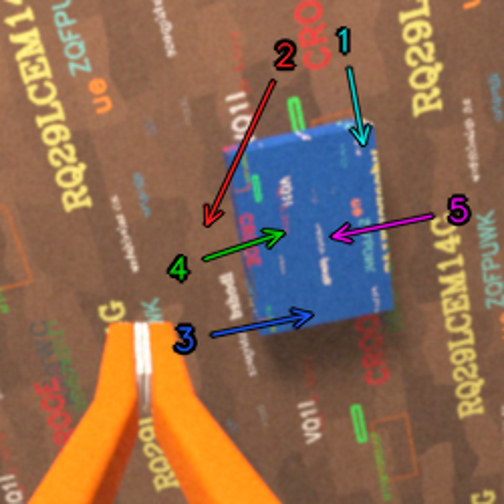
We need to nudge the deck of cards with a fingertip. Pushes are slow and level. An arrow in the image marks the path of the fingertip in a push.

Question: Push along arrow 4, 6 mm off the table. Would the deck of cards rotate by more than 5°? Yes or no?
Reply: No
